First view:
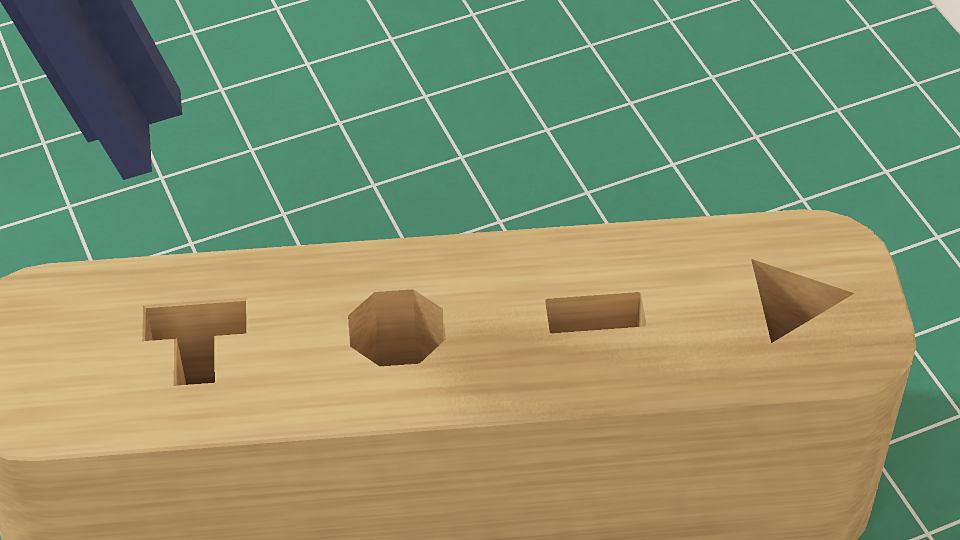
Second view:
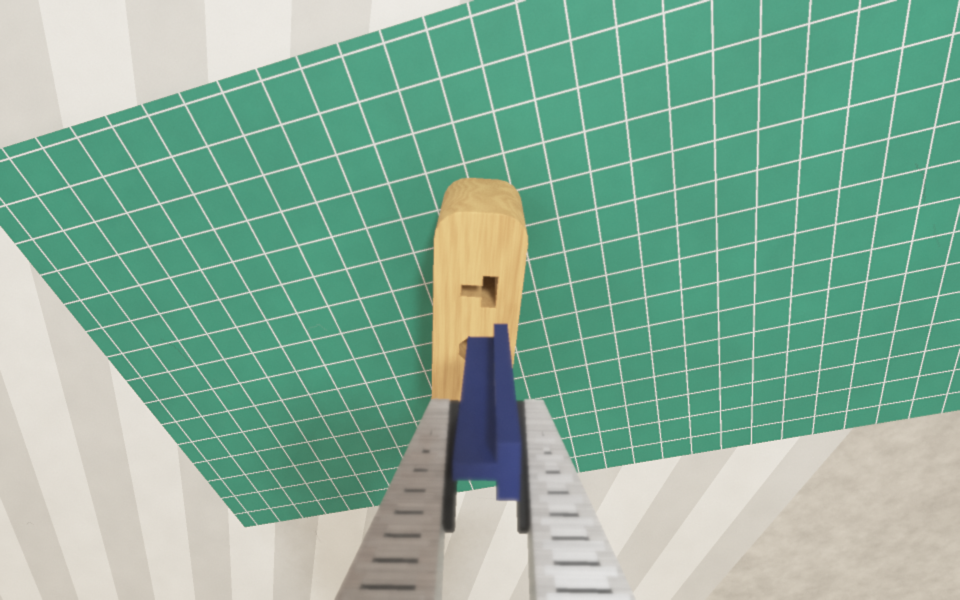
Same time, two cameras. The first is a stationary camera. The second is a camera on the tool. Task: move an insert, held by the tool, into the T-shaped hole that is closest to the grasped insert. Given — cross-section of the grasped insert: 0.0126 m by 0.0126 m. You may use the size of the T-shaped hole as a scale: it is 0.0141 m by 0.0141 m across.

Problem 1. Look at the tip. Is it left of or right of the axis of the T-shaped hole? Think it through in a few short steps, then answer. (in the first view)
Tip at (136, 140), T-shaped hole at (195, 342)
Gap along the axis ≈ 37.0 mm
Pushed straight in, it lands at (174, 325)
Its miss has a component of 17.7 px left
Scale that way ≈ 7.28 px/mm
Offset = 17.7 / 7.28 = 2.4 mm
=> left

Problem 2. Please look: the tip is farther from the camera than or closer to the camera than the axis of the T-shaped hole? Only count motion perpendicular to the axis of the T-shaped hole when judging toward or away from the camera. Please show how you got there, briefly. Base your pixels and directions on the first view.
The first view: tip at (136, 140), T-shaped hole at (195, 342)
The second view: tip at (487, 341), T-shaped hole at (478, 292)
Let g be the gap along the axis, d the offset away from the first view's camera, and s the offset to the right in the first view
s ≈ -2.4 mm
In the first view it looks 26.1 mm out along the axis: 0.63 g + 0.78 d + 0.01 s = 26.1
In the second view it looks 3.3 mm across the axis (right is positive): 0.99 d + 0.13 s = 3.3
Solving: g = 36.9 mm, d = 3.6 mm
=> farther

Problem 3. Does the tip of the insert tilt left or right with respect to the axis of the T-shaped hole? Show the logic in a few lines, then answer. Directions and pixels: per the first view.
Tip at (136, 140)
20 mm back along its center line: (70, 29)
If it were straight, that would be at (112, 21)
The difference has a component of 42.2 px left
At about 8.7 px/mm, that's 42.2 / 8.7 = 4.9 mm
Its rear end leans asin(4.9 / 20) = 14° that way, so its tip points right
=> right
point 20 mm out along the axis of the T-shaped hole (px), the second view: (477, 319)
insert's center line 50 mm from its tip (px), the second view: (486, 423)
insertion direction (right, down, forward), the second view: [0.01, -0.51, 0.86]
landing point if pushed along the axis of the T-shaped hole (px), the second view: (487, 285)

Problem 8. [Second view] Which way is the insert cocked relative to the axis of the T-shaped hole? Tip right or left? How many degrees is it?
0°

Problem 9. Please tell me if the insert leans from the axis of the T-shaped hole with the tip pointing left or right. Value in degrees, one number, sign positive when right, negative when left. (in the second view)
0
